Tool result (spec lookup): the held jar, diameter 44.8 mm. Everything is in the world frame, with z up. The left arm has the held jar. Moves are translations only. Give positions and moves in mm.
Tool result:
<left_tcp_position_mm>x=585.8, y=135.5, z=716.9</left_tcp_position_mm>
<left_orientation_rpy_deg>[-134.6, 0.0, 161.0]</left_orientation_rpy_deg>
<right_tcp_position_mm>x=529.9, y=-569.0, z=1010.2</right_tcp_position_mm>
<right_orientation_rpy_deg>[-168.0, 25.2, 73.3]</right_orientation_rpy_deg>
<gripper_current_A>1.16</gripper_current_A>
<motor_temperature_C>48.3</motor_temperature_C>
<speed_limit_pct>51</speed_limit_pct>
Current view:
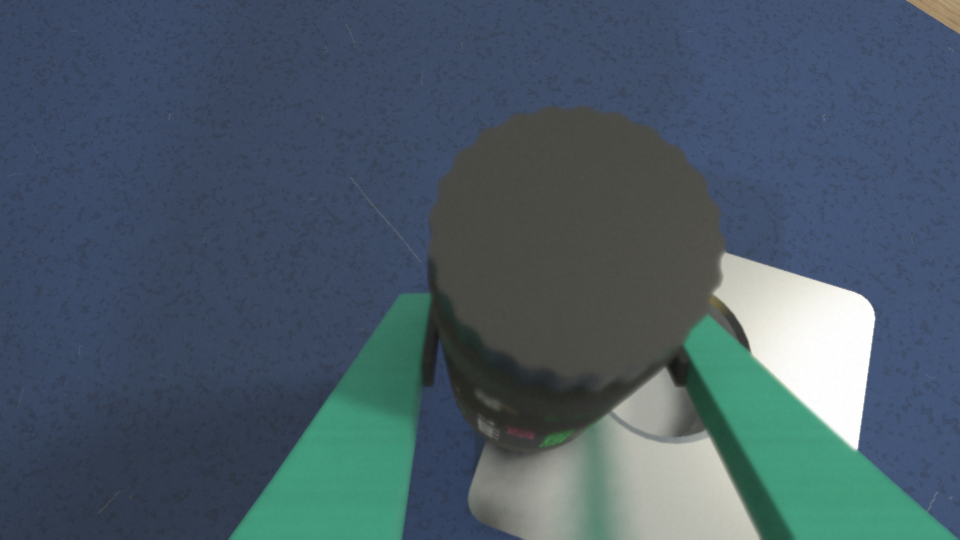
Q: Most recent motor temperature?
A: 48.3 C

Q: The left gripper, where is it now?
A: x=585.8, y=135.5, z=716.9
